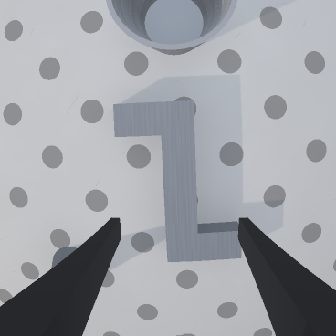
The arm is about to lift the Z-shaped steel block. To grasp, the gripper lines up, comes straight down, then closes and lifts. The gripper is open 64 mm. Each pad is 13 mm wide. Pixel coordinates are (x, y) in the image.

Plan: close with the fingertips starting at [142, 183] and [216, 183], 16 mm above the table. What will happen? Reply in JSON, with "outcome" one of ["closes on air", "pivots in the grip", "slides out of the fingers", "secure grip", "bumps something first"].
{"outcome": "secure grip"}
